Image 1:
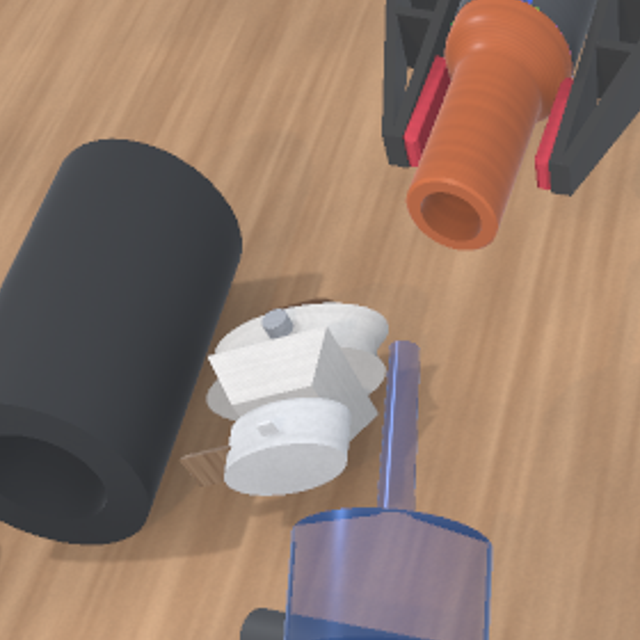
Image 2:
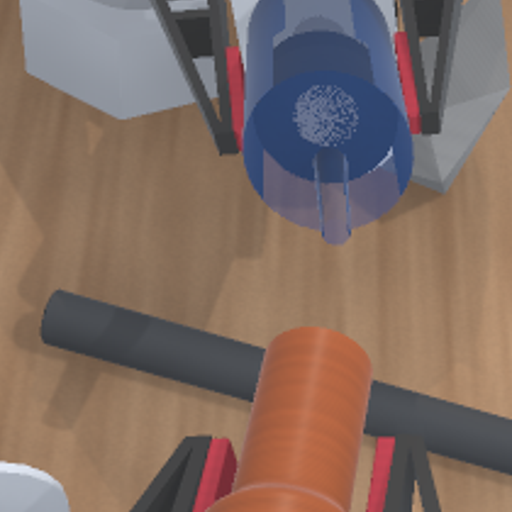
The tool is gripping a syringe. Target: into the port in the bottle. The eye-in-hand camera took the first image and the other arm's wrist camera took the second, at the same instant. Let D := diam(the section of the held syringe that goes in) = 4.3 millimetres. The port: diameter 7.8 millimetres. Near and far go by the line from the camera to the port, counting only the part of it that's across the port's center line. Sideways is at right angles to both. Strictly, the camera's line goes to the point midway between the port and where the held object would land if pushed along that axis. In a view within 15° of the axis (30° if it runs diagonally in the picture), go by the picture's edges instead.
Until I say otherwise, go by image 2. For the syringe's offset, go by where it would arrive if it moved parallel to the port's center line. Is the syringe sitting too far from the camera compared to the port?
No
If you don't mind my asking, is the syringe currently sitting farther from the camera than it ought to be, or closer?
closer
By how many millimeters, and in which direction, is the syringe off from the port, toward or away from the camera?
1.0 mm toward the camera
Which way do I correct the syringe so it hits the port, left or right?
right
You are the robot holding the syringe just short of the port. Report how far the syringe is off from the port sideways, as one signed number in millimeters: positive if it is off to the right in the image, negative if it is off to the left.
-1.2 mm
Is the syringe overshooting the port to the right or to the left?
left
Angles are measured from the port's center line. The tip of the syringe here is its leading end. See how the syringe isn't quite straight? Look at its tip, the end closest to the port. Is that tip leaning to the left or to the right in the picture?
Right
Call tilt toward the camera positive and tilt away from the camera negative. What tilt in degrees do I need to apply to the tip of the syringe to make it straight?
-15°
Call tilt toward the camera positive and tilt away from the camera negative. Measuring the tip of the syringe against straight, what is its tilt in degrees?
+15°
